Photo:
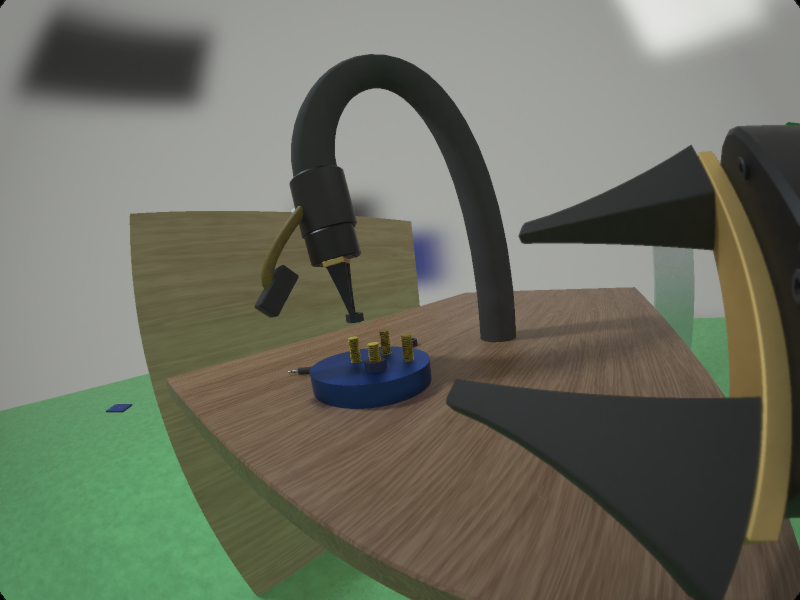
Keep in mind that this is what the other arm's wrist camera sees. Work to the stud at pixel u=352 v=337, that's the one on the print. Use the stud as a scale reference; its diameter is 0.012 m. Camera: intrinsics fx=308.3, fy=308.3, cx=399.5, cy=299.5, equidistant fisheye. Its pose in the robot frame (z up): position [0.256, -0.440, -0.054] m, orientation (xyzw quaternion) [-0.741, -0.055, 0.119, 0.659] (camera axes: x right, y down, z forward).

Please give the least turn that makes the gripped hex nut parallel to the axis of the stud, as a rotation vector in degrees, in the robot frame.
[0, 0, 0]
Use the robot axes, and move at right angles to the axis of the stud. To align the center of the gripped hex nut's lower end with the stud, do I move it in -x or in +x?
+x
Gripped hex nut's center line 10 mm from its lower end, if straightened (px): (354, 313)
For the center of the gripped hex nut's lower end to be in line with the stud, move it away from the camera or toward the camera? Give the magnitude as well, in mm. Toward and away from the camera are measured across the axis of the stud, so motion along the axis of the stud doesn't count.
Unclear from this view: somewhere between 57.0 mm toward and 34.0 mm toward. A closer look or another angle would help.
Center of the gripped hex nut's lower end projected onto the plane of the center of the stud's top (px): (356, 329)
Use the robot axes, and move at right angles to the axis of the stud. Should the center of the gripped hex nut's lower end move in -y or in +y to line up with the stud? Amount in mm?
Hard to tell from this view: somewhere between 48.0 mm -y and 38.0 mm -y. I'd look again from closer, or from another side.
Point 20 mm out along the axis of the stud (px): (350, 320)
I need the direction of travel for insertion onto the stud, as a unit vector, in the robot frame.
[0.00, 0.00, -1.00]
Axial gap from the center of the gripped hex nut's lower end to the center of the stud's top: 10.6 mm
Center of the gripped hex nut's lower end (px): (355, 321)
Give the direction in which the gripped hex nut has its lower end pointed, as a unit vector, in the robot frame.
[0.00, 0.00, -1.00]
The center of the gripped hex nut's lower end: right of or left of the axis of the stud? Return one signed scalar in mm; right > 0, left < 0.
5.1
